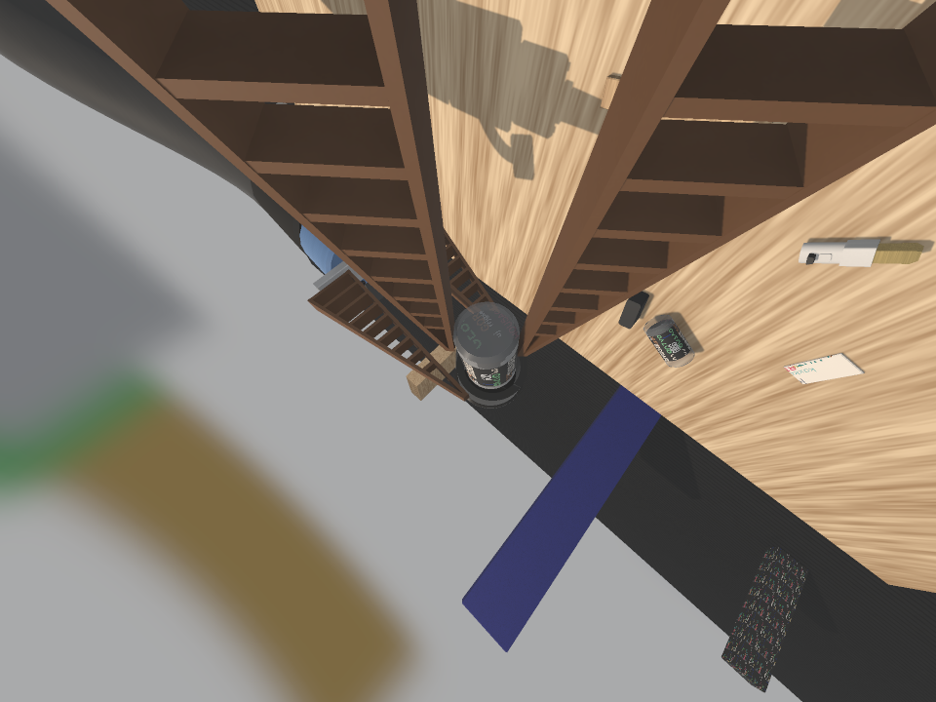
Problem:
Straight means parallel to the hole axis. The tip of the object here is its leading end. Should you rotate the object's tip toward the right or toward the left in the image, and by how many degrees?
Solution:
Toward the left, 5.7°

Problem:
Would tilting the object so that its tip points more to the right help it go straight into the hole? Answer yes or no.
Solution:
no

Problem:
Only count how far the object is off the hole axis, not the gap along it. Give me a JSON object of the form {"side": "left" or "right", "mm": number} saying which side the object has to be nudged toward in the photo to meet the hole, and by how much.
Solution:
{"side": "right", "mm": 1.2}

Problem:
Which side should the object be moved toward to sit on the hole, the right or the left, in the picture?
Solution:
right

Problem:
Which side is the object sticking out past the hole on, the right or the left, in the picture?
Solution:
left

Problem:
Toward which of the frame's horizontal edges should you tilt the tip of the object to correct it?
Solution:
Toward the top edge

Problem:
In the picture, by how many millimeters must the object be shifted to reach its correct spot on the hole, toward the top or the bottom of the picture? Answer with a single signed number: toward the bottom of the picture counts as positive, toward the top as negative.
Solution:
-2.7 mm

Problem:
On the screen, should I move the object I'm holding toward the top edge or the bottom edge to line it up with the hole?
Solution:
top

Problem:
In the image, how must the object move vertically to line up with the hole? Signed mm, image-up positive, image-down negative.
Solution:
+2.7 mm
